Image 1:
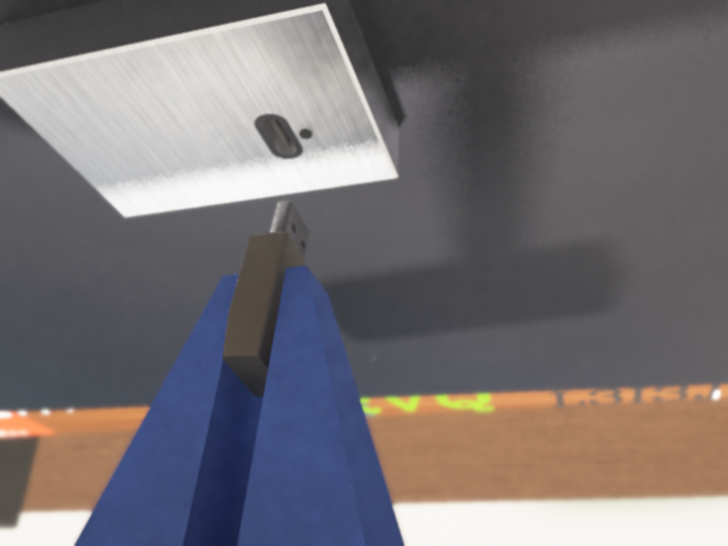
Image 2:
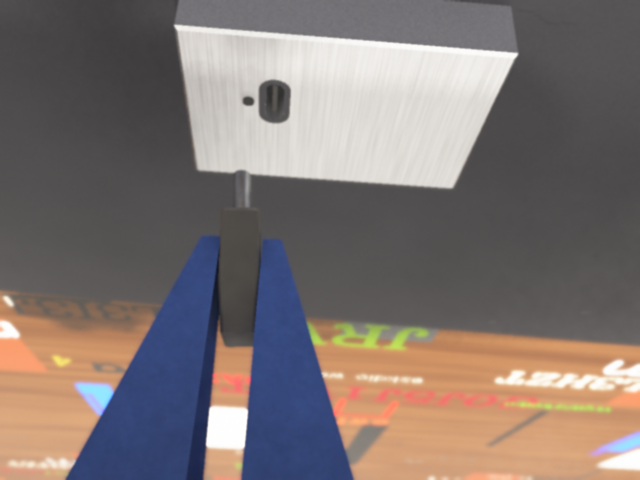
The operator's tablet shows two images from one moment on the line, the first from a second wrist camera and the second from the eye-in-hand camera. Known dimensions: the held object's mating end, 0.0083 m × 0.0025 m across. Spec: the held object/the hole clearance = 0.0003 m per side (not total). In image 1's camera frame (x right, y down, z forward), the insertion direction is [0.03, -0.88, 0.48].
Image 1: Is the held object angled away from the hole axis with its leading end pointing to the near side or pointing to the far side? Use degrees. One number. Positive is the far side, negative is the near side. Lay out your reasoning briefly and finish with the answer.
Leading end at (294, 218)
20 mm back along its center line: (265, 340)
If it were straight, that would be at (282, 350)
The difference has a component of 5.9 px to the near side
At about 3.03 px/mm, that's 5.9 / 3.03 = 1.9 mm
Its tail end leans asin(1.9 / 20) = 5° that way, so its leading end points to the far side
Answer: 5

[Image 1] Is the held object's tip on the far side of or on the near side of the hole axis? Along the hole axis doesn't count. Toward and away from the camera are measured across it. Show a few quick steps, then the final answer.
Image 1: leading end at (294, 218), hole at (279, 137)
Image 2: leading end at (242, 180), hole at (274, 102)
Let g be the gap along the axis, d the offset away from image 1's camera, and s the offset to the right in image 1
s ≈ 3.4 mm
In image 1 it looks 11.0 mm out along the axis: 0.79 g + 0.62 d - 0.01 s = 11.0
In image 2 it looks 12.4 mm out along the axis: 0.77 g - 0.59 d - 0.25 s = 12.4
Solving: g = 15.6 mm, d = -2.1 mm
Answer: near side

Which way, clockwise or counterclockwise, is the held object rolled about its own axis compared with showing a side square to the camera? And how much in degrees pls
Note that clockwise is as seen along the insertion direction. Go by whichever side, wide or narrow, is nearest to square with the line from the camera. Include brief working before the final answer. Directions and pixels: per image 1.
Across its leading end, its midline runs from (286, 219) to (302, 217)
Square to the camera, that would run from (285, 216) to (303, 220)
So it's rolled about 29° counterclockwise
Answer: 29 deg counterclockwise

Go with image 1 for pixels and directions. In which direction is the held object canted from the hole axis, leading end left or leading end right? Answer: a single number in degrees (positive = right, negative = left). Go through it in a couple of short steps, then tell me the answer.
Leading end at (294, 218)
20 mm back along its center line: (265, 340)
If it were straight, that would be at (282, 350)
The difference has a component of 18.5 px left
At about 7.91 px/mm, that's 18.5 / 7.91 = 2.3 mm
Its tail end leans asin(2.3 / 20) = 7° that way, so its leading end points right
Answer: 7

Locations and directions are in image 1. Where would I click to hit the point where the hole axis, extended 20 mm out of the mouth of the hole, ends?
(267, 250)

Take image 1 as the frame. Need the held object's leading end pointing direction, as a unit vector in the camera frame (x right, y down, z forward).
[0.13, -0.81, 0.57]

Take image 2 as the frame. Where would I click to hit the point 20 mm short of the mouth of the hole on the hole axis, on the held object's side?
(266, 204)

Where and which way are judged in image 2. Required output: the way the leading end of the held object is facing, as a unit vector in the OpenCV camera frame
[-0.02, -0.94, 0.35]

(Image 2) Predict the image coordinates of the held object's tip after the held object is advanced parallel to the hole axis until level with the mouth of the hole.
(250, 102)

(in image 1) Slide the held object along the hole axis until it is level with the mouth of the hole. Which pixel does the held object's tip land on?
(302, 131)
